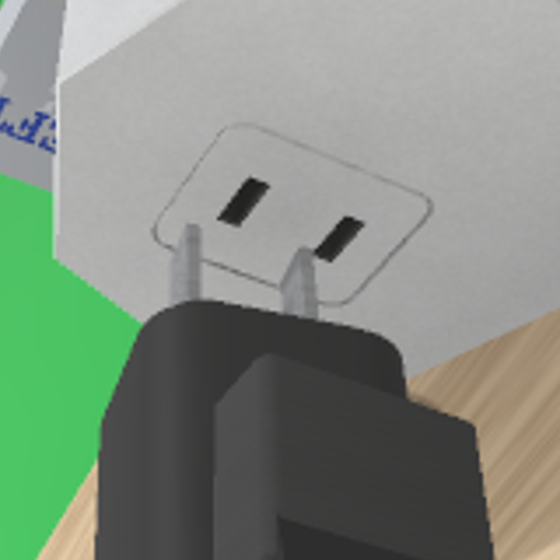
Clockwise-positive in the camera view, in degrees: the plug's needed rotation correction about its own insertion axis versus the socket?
11°

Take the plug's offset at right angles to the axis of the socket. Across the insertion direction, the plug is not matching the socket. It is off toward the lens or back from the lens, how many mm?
Toward the lens, 4.3 mm.

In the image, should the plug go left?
No

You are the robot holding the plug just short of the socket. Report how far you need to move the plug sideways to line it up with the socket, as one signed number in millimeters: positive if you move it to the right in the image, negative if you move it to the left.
+5.8 mm
